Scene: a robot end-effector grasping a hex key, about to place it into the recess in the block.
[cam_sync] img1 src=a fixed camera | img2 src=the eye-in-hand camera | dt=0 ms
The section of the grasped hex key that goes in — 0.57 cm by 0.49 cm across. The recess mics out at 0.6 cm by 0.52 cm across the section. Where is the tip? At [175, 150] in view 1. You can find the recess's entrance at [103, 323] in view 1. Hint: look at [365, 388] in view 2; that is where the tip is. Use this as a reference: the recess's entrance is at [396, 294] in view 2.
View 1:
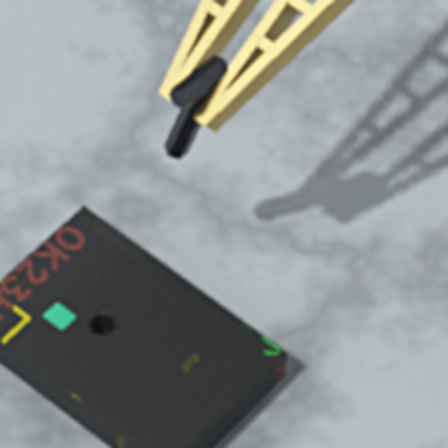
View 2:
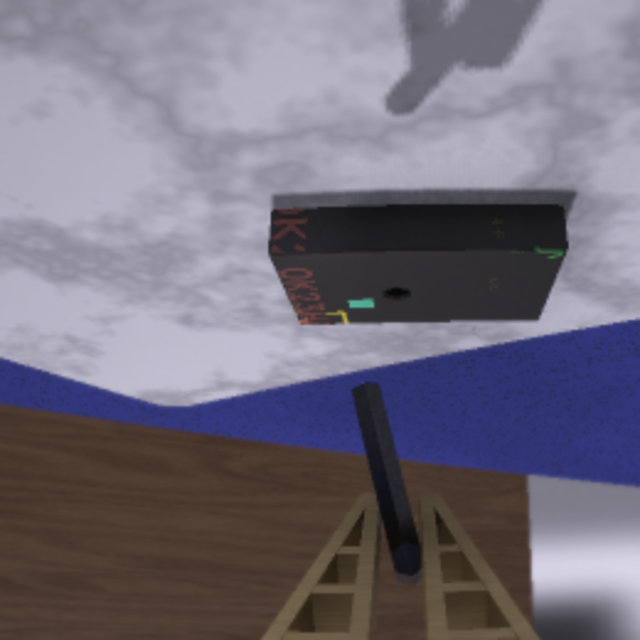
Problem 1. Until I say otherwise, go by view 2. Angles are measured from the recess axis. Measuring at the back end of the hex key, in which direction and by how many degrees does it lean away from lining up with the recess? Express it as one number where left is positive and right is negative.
-13°
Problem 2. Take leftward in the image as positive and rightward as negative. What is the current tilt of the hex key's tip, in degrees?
13°
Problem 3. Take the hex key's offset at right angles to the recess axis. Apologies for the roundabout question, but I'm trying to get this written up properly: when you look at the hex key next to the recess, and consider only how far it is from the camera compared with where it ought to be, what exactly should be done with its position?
Move it farther from the camera
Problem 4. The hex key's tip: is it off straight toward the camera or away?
Away, by 7°.
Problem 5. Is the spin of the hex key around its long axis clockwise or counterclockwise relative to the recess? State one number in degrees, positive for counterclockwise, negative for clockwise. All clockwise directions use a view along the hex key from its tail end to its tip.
-1
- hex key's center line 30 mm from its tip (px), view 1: [211, 74]
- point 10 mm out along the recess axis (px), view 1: [102, 297]
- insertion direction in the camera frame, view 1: [-0.04, 0.64, 0.76]
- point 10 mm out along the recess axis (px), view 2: [397, 335]
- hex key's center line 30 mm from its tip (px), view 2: [407, 557]
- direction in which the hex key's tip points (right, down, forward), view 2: [-0.26, -0.91, 0.33]
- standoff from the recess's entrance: 30.5 mm
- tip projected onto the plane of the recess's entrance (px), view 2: [367, 232]
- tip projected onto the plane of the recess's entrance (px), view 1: [174, 232]
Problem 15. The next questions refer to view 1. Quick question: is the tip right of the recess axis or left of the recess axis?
right
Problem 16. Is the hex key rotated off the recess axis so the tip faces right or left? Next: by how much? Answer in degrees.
left, 14°
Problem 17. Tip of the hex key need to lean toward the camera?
Yes
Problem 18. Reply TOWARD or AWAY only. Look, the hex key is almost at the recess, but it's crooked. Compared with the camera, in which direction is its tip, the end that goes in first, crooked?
AWAY
